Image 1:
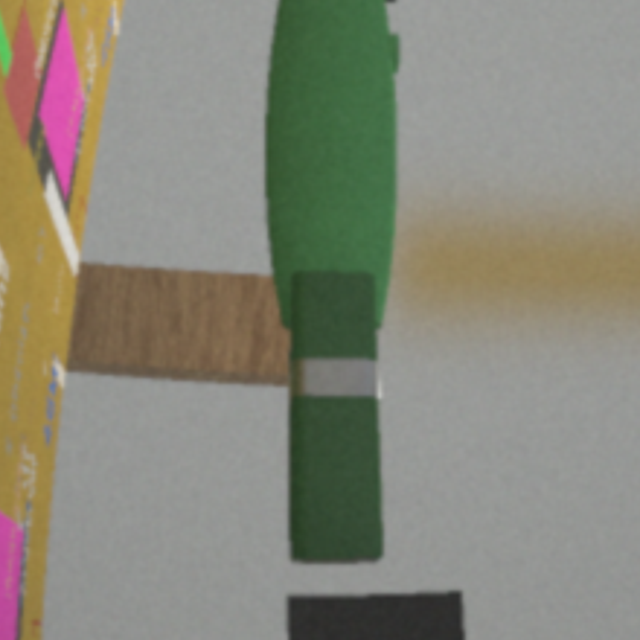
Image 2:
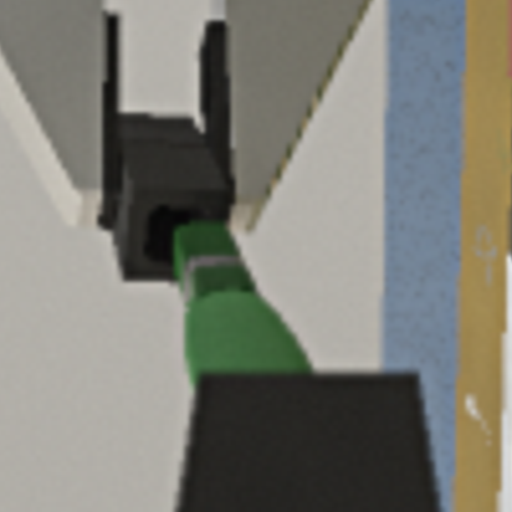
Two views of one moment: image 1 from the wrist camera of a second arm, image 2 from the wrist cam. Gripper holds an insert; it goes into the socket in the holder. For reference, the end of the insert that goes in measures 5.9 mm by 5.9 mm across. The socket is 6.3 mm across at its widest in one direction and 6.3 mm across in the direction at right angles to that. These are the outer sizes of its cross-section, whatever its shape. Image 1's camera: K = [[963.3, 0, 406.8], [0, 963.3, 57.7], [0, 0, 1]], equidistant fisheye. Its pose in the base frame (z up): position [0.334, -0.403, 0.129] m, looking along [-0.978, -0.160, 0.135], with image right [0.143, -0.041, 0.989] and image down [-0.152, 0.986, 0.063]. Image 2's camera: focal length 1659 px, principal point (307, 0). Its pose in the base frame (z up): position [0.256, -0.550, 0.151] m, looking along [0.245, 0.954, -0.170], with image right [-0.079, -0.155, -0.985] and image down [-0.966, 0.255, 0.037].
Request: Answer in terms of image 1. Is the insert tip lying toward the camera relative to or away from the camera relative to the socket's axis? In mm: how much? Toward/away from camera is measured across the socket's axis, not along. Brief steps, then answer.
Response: Image 1: tip at (335, 560), socket at (374, 596)
Image 2: tip at (201, 249), socket at (175, 235)
Let g be the gap along the axis, d the offset away from image 1's camera, and s the offset to the right in image 1
s ≈ -2.4 mm
In image 1 it looks 2.4 mm out along the axis: 1.0 g - 0.03 d = 2.4
In image 2 it looks 2.3 mm out along the axis: 0.33 g + 0.87 d - 0.37 s = 2.3
Solving: g = 2.4 mm, d = 0.7 mm
Answer: 0.7 mm away
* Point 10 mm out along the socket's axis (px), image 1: (370, 448)
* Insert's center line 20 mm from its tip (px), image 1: (331, 278)
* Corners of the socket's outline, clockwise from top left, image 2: (148, 205), (209, 208), (203, 266), (142, 263)
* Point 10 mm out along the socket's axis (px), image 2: (187, 268)
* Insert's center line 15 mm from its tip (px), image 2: (222, 301)
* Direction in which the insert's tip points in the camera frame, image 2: [-0.19, -0.18, 0.97]
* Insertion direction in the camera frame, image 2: [-0.19, -0.18, 0.97]
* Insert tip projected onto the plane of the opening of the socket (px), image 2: (198, 242)
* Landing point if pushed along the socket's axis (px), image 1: (336, 597)
